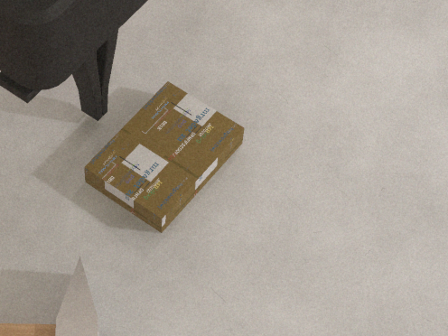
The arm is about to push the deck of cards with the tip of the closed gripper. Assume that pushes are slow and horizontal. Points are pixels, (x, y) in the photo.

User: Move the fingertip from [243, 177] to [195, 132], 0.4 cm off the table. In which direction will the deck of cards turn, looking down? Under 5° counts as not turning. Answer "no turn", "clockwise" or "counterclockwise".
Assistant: counterclockwise
